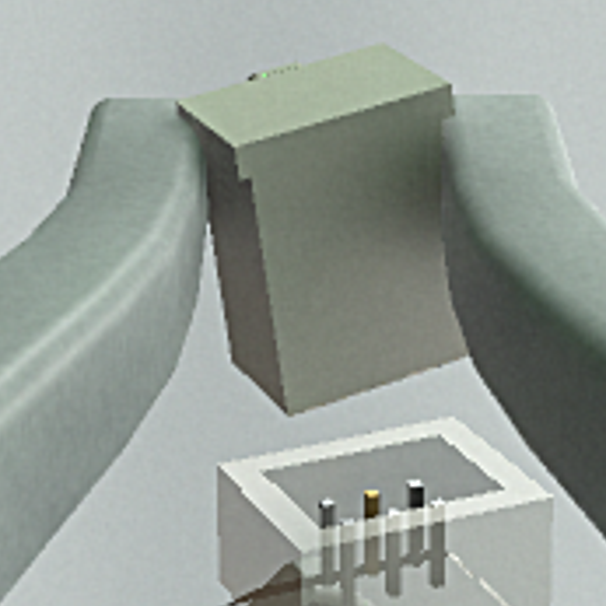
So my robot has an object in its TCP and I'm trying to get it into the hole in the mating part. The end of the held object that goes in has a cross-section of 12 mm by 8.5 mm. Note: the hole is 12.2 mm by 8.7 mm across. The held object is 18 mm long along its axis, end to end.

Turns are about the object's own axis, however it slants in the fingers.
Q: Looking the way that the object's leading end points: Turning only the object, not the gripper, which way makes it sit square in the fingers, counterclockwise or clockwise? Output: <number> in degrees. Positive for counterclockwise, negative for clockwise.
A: -24
